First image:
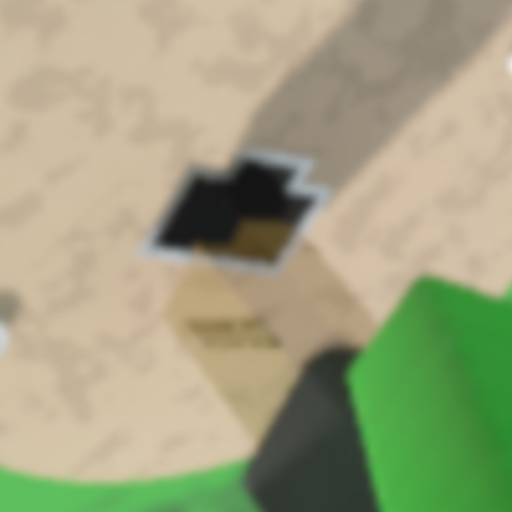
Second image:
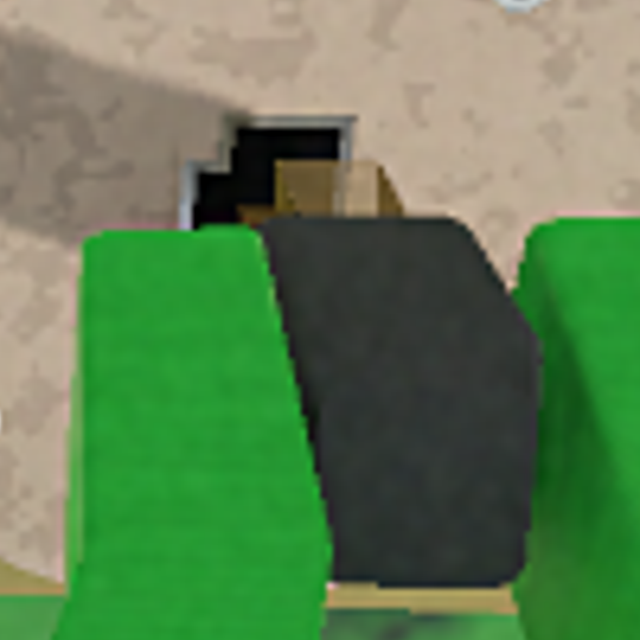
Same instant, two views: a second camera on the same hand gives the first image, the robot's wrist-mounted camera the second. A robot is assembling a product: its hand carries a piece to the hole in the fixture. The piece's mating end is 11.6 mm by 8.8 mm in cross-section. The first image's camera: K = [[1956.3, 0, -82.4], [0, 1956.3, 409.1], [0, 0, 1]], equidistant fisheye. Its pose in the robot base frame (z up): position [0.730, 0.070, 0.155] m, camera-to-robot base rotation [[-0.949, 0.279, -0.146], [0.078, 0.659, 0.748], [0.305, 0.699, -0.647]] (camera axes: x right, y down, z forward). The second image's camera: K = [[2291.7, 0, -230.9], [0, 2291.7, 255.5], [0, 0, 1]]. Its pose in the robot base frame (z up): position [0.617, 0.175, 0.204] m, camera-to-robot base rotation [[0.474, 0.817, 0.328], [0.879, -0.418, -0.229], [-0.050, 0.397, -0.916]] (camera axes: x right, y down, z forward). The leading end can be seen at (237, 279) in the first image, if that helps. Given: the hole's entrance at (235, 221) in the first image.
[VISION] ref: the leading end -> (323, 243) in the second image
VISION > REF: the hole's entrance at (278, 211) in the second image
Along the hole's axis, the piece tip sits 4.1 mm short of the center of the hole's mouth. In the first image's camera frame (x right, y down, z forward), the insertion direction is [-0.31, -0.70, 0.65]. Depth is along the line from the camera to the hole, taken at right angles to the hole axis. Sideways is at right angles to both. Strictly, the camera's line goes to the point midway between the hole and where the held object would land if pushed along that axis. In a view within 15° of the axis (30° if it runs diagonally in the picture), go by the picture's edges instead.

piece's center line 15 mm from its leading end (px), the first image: (343, 414)
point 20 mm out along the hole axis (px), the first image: (353, 406)
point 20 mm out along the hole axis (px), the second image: (329, 338)
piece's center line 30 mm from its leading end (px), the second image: (394, 418)
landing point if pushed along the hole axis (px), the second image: (312, 219)
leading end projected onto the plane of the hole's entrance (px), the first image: (215, 243)

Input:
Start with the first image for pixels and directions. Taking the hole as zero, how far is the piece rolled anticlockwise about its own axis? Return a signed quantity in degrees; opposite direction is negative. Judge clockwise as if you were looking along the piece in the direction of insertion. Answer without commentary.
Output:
+3

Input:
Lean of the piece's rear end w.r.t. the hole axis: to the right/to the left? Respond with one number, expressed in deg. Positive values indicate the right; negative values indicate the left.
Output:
+5

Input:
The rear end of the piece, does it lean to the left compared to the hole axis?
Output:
no

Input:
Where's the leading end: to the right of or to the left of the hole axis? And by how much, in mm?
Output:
left, 2.2 mm

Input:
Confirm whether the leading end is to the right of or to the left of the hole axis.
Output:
left
